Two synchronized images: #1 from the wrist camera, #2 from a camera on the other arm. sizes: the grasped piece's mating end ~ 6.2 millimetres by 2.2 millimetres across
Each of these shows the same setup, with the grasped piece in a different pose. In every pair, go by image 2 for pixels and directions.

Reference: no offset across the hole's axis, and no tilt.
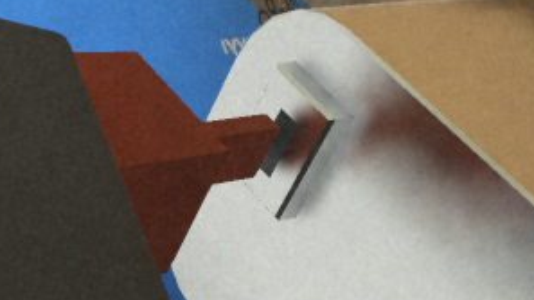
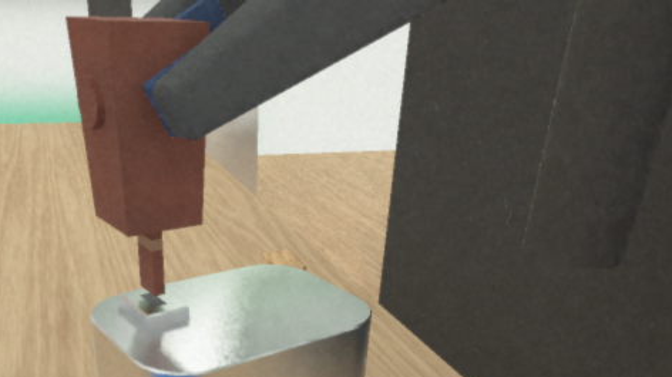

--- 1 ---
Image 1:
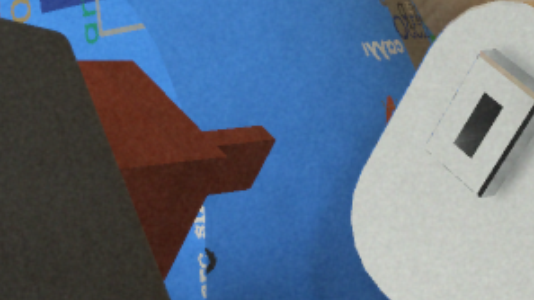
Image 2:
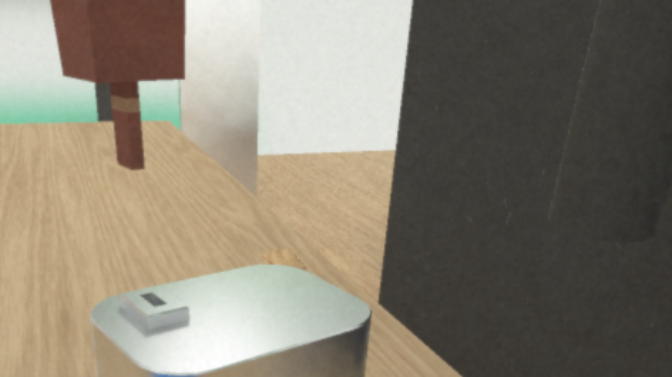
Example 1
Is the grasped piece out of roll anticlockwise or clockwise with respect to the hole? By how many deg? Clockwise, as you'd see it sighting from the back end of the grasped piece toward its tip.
0 degrees
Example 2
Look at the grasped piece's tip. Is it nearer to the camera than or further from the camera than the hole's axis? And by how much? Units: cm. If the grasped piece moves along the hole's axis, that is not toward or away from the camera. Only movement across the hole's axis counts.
0.49 cm nearer
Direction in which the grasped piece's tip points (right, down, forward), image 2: [-0.01, 0.89, 0.45]
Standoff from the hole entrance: 2.63 cm
